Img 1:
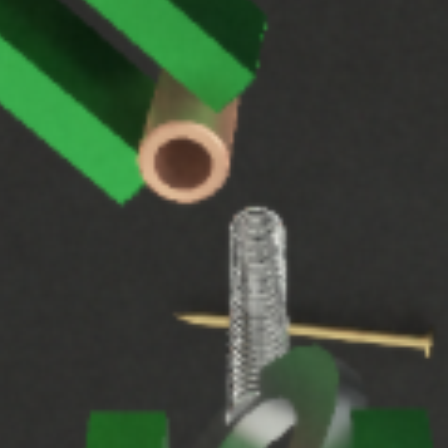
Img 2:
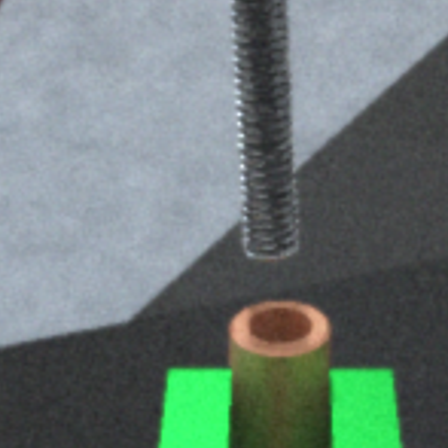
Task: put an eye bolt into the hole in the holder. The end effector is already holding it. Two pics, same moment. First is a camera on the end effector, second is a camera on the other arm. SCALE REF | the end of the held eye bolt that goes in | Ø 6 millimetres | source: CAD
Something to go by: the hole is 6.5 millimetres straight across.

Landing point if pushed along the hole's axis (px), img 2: (271, 272)
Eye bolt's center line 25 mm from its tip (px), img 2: (259, 19)
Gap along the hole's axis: 3 mm
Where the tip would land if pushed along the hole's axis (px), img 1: (258, 216)
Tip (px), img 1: (256, 229)
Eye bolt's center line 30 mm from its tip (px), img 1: (259, 388)
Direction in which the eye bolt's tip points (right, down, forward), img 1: [0.00, -0.55, 0.84]
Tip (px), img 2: (271, 249)
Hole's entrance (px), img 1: (183, 164)
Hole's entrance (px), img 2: (280, 325)
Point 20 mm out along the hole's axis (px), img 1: (163, 257)
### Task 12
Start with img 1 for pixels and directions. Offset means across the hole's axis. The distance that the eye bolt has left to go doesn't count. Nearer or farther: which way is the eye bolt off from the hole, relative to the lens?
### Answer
Farther
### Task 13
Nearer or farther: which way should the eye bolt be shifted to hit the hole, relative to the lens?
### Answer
Nearer
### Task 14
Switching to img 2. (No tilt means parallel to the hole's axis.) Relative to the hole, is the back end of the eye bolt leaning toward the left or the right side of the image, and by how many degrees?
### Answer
Toward the left side, 2 degrees
